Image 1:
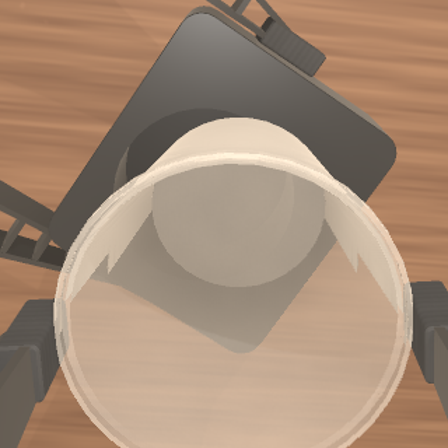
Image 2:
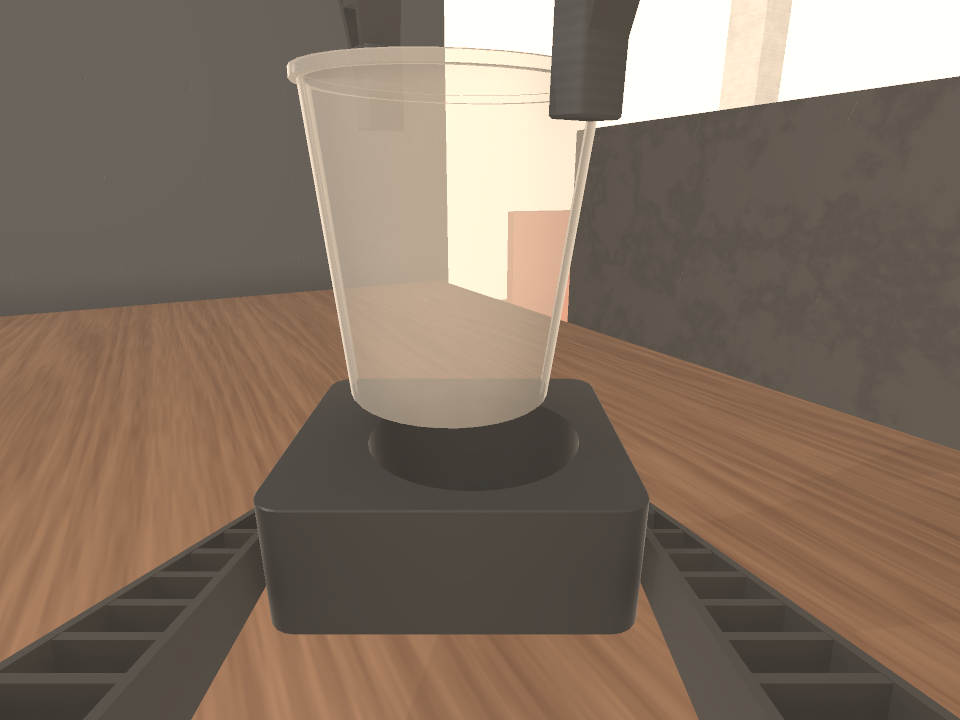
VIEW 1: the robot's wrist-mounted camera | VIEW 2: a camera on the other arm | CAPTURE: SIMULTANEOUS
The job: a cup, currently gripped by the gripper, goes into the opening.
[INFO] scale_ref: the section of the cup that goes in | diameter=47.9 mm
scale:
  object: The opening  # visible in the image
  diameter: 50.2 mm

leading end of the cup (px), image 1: (238, 205)
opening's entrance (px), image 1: (204, 196)
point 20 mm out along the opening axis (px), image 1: (202, 220)
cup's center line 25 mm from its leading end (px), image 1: (237, 239)
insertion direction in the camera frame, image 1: [-0.05, -0.21, 0.98]
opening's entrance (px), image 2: (473, 434)
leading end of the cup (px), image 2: (450, 384)
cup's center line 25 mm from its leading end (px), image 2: (450, 285)
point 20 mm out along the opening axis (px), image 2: (473, 355)
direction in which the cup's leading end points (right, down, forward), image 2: [-0.02, 0.94, 0.34]
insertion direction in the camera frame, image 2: [0.00, 0.95, 0.32]
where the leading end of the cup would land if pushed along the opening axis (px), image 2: (450, 421)
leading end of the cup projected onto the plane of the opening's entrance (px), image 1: (238, 194)
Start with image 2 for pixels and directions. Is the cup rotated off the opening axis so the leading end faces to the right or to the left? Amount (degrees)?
left, 1 deg
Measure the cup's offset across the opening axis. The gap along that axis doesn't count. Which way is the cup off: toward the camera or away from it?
Away from the camera, 7.6 mm.
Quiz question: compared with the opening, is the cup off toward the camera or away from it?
Away from it
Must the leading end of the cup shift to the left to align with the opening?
no
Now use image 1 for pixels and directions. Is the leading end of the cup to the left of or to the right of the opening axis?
right
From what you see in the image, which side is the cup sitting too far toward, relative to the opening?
The right
